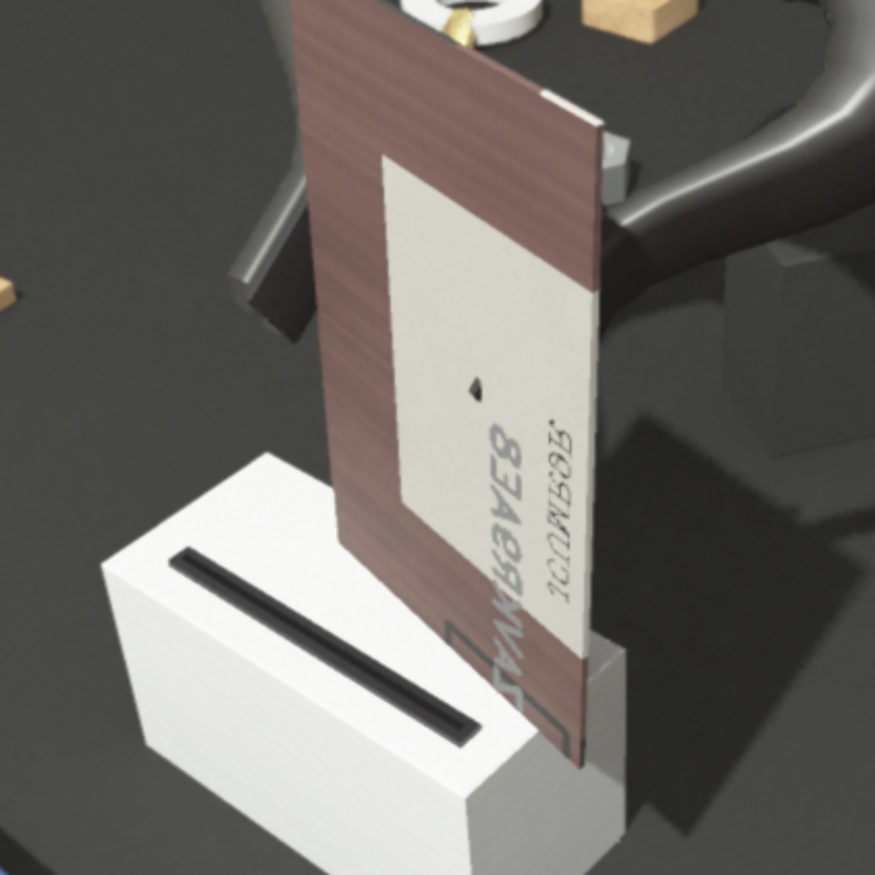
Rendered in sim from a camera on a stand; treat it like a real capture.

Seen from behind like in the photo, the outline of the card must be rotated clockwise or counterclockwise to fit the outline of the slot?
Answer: counterclockwise

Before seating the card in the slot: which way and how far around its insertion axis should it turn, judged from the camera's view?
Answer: counterclockwise 12°

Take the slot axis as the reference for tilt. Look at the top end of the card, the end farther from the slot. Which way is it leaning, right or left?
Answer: Right

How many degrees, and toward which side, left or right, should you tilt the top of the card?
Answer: 2 degrees, left

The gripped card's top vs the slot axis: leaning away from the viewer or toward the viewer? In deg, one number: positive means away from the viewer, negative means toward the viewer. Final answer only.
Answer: +1

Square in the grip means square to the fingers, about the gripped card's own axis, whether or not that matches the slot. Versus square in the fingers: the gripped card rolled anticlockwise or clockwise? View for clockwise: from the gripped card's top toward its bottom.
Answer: Clockwise

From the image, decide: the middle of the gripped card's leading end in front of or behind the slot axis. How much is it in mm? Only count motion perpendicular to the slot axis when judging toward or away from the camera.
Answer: 11.7 mm in front

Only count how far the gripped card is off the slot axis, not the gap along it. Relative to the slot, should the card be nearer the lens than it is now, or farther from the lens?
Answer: Farther

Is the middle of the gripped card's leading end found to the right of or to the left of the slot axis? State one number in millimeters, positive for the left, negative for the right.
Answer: -18.1

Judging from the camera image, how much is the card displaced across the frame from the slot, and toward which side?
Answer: 18.1 mm toward the right

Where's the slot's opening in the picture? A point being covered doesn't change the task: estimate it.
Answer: (315, 637)

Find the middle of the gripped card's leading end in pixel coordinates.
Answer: (452, 647)

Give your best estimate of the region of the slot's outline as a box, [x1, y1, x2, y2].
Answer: [185, 557, 460, 727]

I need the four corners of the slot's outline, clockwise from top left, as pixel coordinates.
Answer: (185, 561), (191, 557), (460, 721), (453, 727)

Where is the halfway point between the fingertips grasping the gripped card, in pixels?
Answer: (376, 366)

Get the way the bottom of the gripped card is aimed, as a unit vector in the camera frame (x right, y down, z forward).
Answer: [0.00, 0.79, 0.61]

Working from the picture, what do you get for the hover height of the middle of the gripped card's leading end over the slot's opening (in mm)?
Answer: 6.2

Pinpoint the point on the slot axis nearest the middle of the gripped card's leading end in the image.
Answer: (310, 604)

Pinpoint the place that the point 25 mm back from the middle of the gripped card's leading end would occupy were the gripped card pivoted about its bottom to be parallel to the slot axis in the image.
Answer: (439, 501)

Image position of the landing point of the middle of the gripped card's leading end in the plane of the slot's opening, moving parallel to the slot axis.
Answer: (454, 680)
